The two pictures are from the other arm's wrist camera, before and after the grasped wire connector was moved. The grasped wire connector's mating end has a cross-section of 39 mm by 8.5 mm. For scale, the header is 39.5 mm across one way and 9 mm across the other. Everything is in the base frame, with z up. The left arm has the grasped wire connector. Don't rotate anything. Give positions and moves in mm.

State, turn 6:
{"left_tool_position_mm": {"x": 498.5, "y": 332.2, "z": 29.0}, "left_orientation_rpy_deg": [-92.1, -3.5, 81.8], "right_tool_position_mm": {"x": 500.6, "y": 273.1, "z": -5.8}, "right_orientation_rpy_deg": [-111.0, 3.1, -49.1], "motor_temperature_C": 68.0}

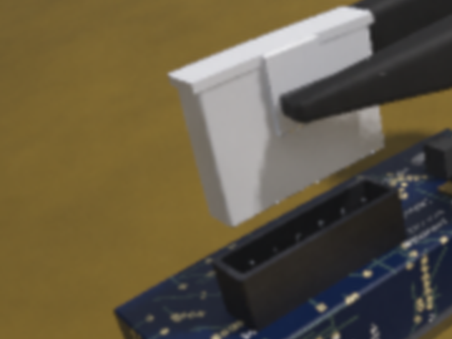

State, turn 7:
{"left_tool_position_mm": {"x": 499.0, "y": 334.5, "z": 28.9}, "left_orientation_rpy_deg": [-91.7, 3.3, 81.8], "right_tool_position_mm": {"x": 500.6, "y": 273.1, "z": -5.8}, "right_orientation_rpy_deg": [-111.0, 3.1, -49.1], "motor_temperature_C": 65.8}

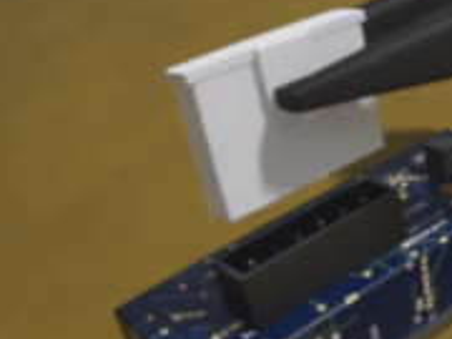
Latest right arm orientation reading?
[-111.0, 3.1, -49.1]

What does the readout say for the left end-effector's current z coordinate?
28.9 mm

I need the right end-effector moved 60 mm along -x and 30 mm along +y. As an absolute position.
{"x": 440.6, "y": 303.1, "z": -5.8}
